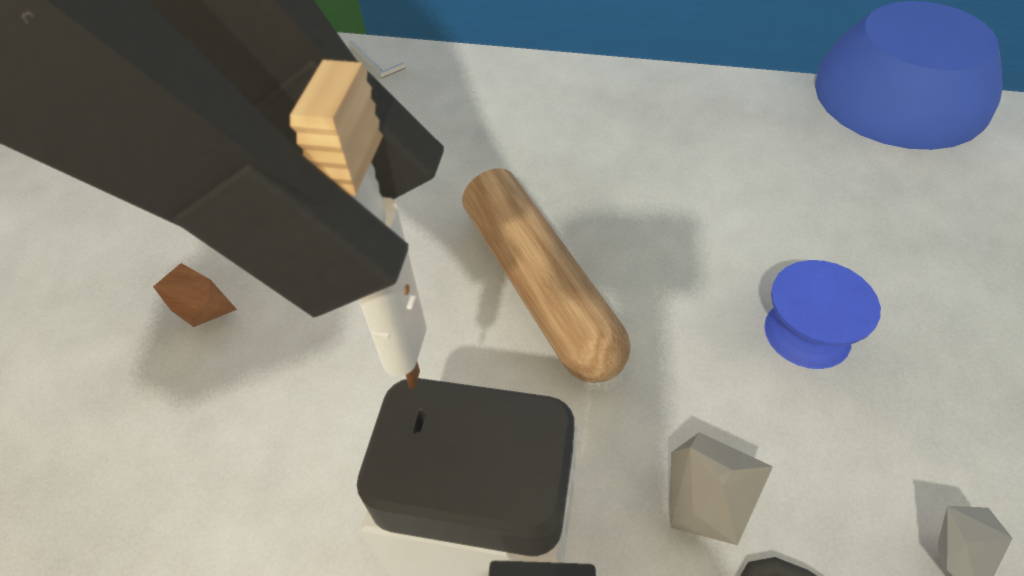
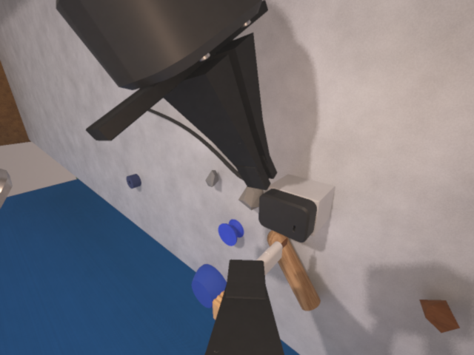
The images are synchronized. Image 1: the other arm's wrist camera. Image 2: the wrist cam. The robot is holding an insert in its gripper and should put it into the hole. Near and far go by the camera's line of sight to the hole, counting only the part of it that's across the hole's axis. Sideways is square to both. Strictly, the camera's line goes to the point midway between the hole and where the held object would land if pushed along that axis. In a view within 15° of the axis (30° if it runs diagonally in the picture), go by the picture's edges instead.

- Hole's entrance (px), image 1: (419, 421)
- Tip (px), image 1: (415, 378)
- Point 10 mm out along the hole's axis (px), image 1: (412, 398)
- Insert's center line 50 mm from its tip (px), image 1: (362, 203)
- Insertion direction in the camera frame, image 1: [0.04, 0.62, 0.79]
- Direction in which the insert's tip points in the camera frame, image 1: [0.04, 0.62, 0.79]
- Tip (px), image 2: (286, 240)
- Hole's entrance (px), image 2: (294, 228)
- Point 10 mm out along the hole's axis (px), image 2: (287, 235)
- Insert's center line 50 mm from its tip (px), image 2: (242, 286)
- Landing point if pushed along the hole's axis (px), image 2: (293, 233)
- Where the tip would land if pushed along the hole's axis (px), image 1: (423, 404)

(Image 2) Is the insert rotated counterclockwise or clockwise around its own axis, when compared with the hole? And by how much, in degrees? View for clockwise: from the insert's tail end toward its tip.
0°

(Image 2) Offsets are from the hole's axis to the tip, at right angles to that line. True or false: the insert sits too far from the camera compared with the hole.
True

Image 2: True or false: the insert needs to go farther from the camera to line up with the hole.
False

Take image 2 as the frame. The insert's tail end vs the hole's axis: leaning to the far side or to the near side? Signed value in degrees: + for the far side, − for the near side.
0
